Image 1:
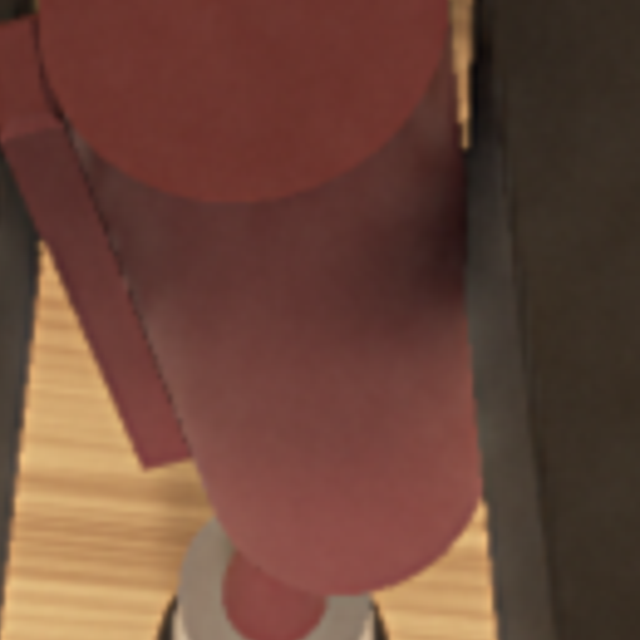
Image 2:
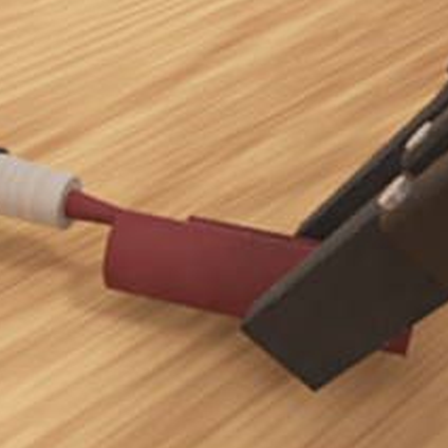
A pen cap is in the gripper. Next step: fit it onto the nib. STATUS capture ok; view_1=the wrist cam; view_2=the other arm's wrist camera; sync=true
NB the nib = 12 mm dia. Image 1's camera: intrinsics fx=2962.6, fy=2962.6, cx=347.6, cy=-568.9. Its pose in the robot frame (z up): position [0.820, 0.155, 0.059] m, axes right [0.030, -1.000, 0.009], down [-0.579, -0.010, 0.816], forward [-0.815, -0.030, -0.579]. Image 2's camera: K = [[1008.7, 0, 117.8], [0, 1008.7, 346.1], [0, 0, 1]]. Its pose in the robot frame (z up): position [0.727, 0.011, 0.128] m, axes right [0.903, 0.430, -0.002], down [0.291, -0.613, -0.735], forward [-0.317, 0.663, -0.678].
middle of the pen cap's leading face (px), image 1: [346, 444]
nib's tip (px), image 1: [276, 538]
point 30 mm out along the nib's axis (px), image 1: [283, 353]
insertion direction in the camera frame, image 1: [-0.03, 0.58, 0.82]
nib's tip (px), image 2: [120, 217]
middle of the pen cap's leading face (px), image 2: [116, 249]
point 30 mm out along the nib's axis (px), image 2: [270, 259]
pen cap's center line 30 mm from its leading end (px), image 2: [270, 282]
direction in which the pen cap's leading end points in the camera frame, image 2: [-0.94, -0.23, 0.25]
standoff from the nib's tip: 0.9 mm
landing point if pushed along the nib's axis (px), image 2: [112, 247]
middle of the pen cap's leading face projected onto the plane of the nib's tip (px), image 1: [345, 449]

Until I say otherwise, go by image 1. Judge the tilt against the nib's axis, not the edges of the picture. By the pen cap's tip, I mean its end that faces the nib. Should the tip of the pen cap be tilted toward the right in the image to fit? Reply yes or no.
no

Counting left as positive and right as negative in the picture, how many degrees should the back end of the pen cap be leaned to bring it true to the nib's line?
-6°

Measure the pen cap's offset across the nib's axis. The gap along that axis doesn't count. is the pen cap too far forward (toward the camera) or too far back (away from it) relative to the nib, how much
too far back, 4.9 mm

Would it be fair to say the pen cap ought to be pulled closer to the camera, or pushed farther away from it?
pulled

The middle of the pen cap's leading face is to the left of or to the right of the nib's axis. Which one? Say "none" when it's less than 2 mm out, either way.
right

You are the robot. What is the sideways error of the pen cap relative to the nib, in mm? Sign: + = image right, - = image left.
+3.3 mm

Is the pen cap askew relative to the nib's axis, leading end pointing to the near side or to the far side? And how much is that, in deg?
0 degrees

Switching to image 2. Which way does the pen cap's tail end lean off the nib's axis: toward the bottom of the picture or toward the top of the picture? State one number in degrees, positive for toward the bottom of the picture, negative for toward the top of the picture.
-4

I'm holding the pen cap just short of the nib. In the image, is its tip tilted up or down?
Down
